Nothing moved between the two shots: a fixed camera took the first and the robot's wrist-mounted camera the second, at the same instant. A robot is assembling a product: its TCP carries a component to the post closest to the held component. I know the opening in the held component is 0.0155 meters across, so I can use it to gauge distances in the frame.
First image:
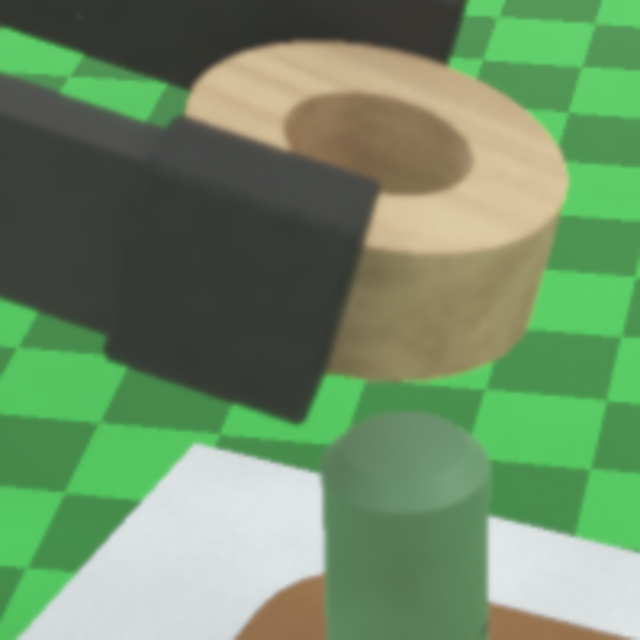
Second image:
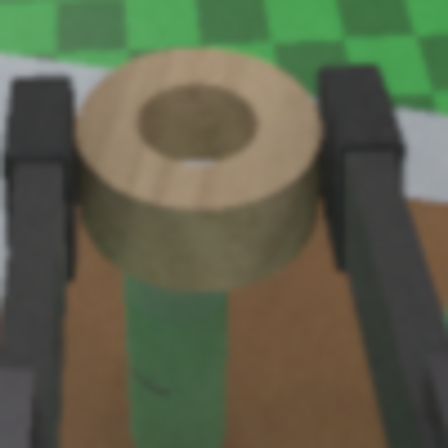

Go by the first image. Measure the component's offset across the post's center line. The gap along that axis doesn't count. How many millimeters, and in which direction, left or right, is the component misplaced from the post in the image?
4.3 mm, left

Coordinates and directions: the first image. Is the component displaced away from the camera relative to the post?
No

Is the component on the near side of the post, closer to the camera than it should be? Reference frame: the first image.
Yes

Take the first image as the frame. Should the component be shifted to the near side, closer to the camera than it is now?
No

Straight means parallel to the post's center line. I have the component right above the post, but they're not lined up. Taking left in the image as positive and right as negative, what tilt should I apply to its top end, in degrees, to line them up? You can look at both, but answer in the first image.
12°

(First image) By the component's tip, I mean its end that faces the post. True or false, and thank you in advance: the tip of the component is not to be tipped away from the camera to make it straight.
True
